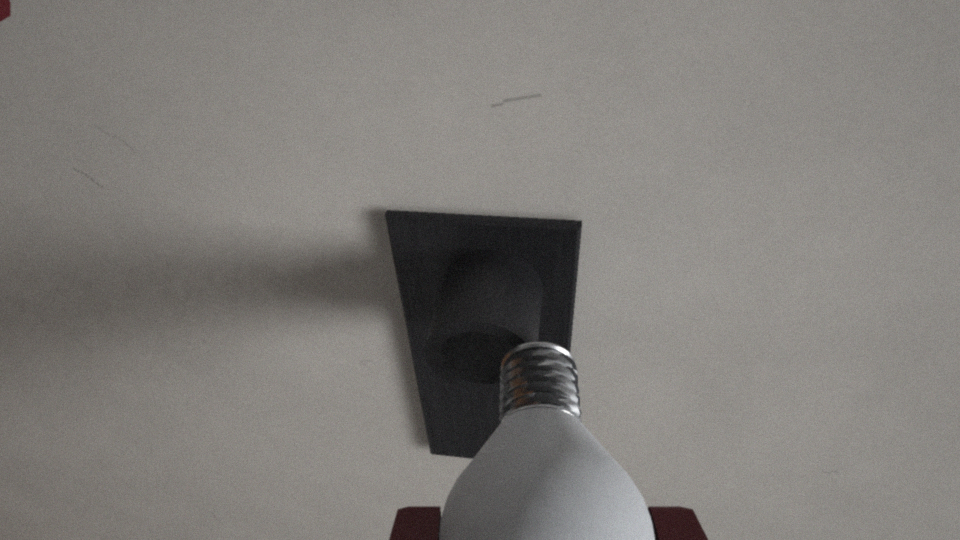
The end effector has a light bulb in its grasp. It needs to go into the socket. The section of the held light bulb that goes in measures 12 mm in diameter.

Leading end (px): [538, 364]
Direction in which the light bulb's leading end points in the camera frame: [0.04, -0.68, 0.73]
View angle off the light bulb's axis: 52°
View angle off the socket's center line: 52°
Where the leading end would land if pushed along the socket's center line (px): [538, 356]
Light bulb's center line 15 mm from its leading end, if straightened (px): [530, 450]
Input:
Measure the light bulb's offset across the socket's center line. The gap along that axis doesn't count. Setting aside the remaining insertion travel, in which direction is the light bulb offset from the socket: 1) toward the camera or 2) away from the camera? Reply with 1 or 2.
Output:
1
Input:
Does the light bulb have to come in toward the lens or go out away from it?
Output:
out
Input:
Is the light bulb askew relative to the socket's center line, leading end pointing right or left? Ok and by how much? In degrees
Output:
6° left
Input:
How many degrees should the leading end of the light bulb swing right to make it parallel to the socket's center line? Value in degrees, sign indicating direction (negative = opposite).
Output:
6
